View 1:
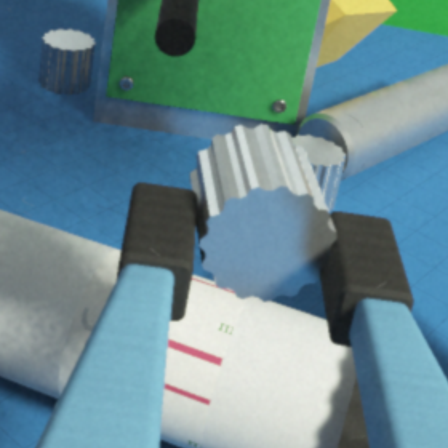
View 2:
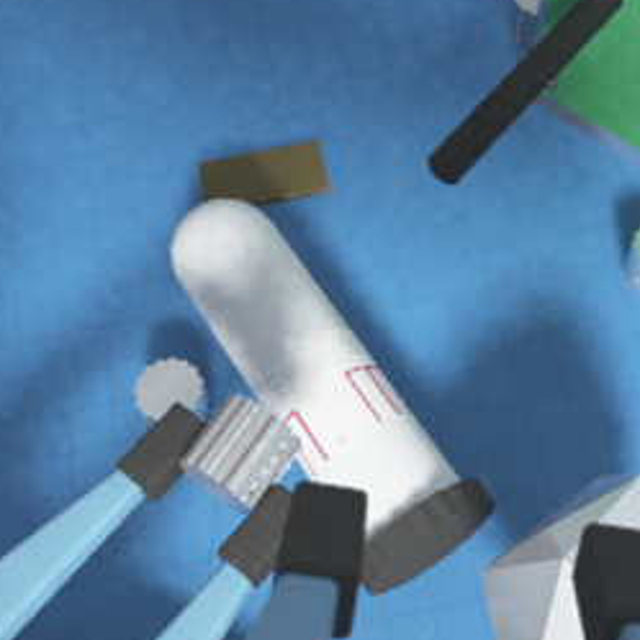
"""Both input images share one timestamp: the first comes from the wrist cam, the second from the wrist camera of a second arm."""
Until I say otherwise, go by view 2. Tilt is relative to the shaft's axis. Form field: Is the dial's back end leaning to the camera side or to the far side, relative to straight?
The back end leans 3° to the camera side.
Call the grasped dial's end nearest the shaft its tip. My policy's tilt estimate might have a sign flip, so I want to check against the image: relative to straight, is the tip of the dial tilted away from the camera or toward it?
The tip is tilted away from the camera.
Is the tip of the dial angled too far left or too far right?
Too far left
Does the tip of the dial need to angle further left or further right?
Further right
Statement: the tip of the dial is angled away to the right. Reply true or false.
false
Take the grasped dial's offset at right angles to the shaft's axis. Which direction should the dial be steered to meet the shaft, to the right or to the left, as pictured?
It should be steered to the left.
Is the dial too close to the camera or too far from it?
Too close
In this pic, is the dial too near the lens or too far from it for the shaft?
Too near
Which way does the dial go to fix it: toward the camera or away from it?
Away from the camera, 13.0 mm.
